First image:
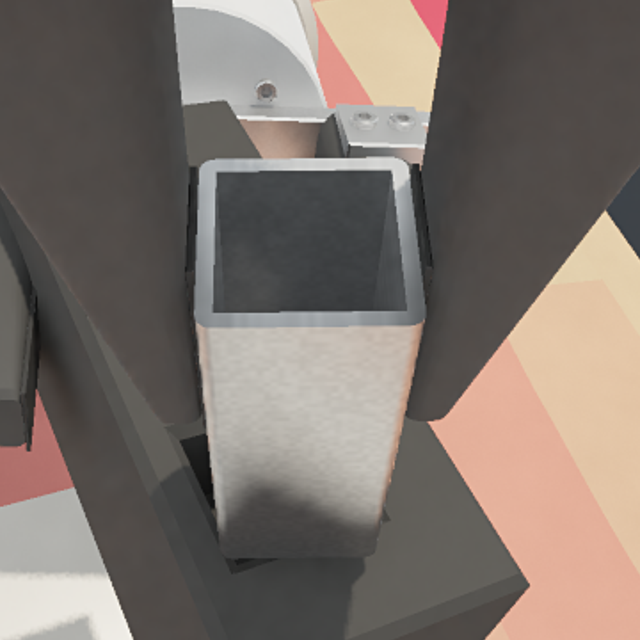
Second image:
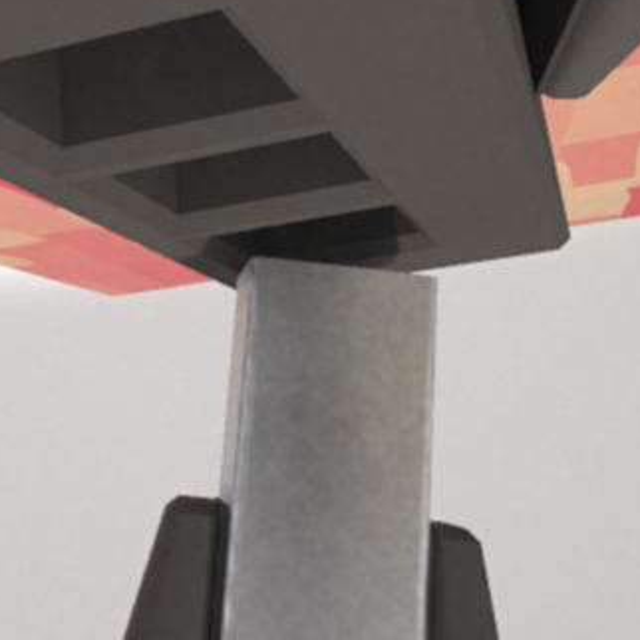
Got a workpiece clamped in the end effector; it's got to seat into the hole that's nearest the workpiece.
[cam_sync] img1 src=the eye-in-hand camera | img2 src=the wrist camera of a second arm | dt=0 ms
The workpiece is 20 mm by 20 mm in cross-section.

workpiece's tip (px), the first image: (296, 486)
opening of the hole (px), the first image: (276, 473)
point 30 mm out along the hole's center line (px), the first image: (324, 333)
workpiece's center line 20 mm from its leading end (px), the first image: (299, 408)
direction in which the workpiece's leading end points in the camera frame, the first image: [0.00, 0.55, 0.84]
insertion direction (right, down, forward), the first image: [-0.18, 0.61, 0.77]
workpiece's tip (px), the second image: (331, 278)
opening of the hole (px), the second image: (315, 244)
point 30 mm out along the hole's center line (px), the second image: (352, 535)
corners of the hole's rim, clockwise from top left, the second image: (198, 242), (387, 209), (422, 247), (257, 273)
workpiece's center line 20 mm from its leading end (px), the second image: (319, 464)
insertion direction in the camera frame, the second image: [-0.09, -0.92, 0.38]
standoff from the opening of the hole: 3.1 mm
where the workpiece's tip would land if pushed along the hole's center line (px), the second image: (328, 251)
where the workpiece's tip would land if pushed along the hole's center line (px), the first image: (291, 499)

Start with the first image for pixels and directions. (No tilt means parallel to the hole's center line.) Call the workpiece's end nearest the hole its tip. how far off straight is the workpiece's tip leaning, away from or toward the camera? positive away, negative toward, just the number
+8°

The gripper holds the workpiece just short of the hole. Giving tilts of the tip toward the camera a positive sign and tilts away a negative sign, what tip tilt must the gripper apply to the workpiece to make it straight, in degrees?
+8°

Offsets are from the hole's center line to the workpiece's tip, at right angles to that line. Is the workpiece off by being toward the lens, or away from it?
Toward the lens, 3.0 mm.

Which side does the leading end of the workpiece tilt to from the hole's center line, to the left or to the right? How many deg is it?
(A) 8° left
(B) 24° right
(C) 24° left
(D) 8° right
D

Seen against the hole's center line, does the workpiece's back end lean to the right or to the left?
left

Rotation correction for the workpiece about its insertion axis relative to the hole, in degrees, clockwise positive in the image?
-24

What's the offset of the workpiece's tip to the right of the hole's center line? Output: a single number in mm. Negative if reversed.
3.1

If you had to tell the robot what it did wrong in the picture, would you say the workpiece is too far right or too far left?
I'd say it's too far right.

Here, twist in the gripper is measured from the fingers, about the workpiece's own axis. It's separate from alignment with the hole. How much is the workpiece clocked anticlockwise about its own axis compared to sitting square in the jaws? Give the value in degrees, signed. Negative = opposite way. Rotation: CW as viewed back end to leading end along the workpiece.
0

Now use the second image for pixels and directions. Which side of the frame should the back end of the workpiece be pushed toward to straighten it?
Right

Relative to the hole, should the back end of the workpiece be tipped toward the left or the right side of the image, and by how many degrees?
Toward the right side, 11 degrees

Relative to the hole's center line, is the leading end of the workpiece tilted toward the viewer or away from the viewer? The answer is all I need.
toward

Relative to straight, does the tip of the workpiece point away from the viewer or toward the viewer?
toward
